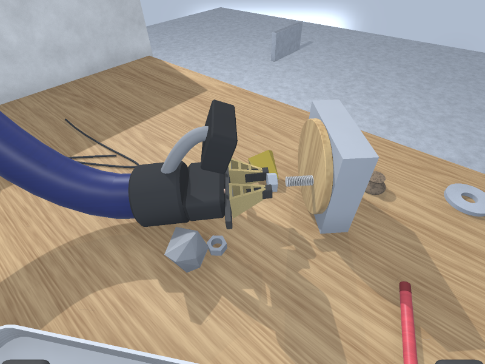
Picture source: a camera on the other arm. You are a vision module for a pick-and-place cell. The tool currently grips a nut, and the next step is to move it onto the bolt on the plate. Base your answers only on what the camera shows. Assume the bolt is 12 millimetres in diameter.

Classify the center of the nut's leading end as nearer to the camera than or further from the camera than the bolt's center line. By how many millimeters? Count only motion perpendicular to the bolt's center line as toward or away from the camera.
Hard to tell from this view: somewhere between 9.0 mm nearer and 16.0 mm further. A closer look or another angle would help.
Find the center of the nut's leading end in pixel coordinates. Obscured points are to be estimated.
(276, 182)
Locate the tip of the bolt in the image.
(286, 181)
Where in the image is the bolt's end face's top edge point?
(285, 176)
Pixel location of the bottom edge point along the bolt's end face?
(286, 186)
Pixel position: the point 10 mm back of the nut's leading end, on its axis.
(267, 182)
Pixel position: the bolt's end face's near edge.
(287, 181)
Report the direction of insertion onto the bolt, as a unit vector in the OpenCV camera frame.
[1.00, -0.05, 0.03]
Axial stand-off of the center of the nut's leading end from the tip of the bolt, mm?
11.3 mm
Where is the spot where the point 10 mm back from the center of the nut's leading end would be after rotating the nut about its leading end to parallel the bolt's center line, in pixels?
(267, 182)
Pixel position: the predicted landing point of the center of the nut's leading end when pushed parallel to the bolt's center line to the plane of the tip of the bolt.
(286, 181)
